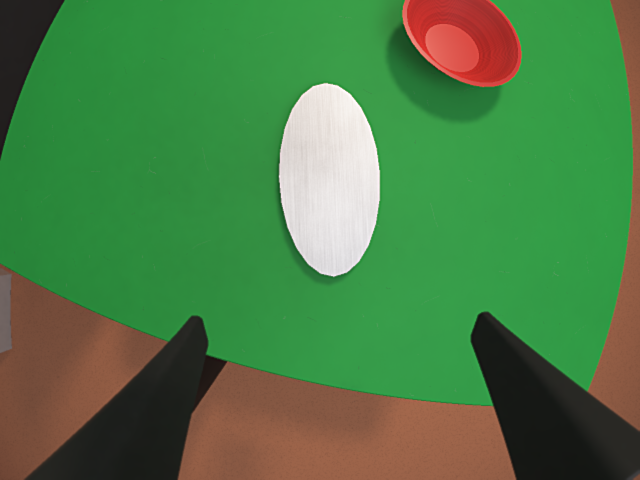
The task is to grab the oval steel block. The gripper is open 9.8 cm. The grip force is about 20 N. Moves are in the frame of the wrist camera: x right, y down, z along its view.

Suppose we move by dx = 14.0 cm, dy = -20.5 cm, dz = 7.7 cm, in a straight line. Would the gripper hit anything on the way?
No.

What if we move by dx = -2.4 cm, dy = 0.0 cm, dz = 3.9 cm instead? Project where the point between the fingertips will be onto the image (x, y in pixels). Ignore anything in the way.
[287, 309]

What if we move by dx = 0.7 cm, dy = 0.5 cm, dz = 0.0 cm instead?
[363, 346]
